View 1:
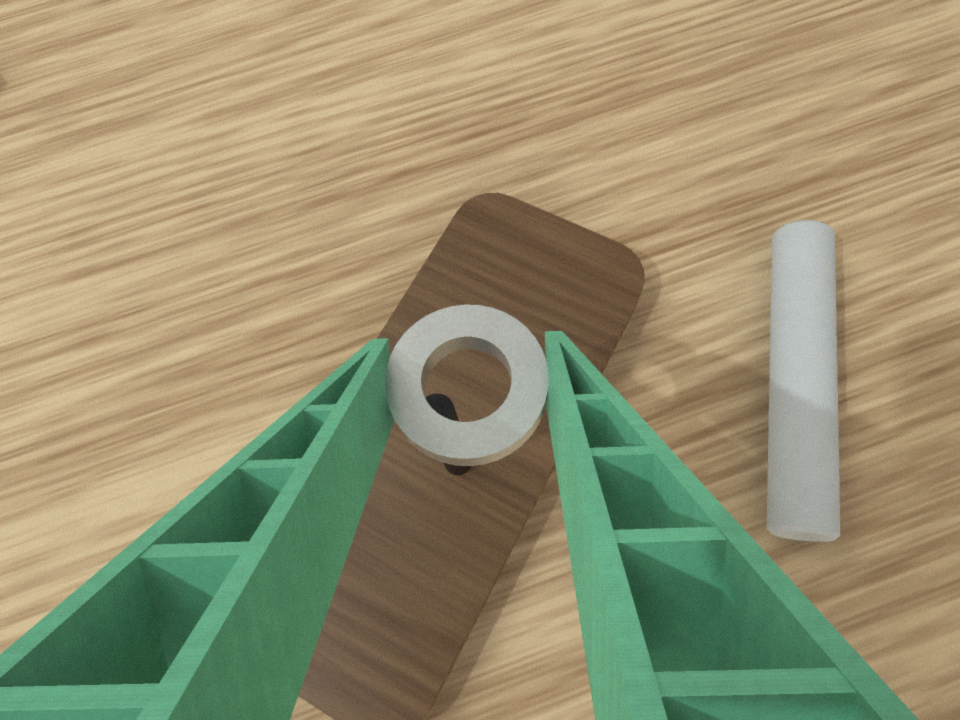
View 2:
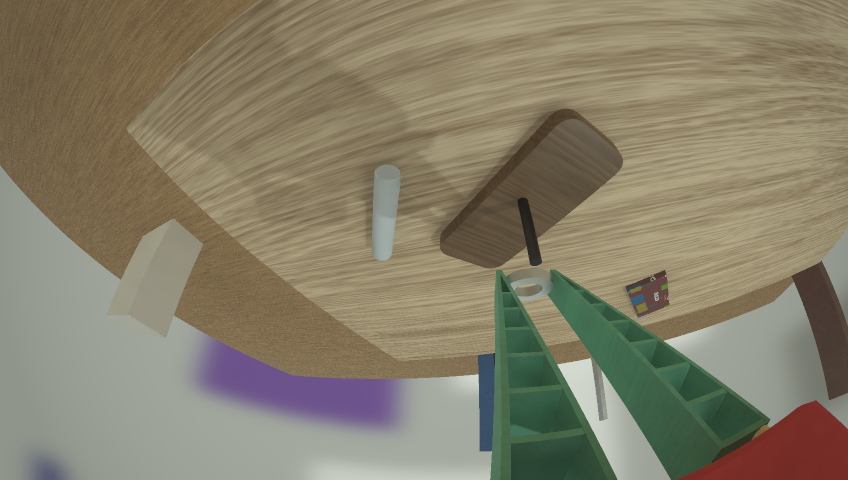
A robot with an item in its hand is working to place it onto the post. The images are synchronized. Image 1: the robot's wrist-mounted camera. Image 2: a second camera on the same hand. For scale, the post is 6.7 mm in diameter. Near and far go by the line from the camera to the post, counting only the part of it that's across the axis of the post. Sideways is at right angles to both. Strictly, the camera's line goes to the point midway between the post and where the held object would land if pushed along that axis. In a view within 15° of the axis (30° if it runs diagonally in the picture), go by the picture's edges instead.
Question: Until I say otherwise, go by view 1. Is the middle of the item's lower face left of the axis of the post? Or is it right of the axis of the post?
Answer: Right
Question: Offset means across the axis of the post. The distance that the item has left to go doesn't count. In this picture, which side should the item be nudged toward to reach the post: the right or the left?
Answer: It should be nudged toward the left.
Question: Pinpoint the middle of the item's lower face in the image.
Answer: x=468, y=389
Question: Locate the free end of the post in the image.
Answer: x=436, y=410
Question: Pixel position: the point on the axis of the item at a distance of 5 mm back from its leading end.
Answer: x=466, y=378
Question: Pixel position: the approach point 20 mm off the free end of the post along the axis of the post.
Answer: x=420, y=374
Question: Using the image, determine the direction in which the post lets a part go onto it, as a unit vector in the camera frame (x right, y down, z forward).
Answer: [0.05, 0.34, 0.94]
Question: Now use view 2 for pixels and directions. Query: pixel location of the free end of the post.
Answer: x=536, y=262
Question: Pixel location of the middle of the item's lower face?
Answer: x=526, y=281
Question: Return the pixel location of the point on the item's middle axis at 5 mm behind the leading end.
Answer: x=527, y=289
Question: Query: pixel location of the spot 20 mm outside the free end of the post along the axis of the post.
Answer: x=542, y=296
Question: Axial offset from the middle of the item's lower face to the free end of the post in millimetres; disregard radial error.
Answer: 11 mm
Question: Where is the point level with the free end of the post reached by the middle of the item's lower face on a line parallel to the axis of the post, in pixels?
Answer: x=523, y=263
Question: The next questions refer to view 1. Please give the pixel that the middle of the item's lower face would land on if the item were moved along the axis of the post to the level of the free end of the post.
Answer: x=473, y=407
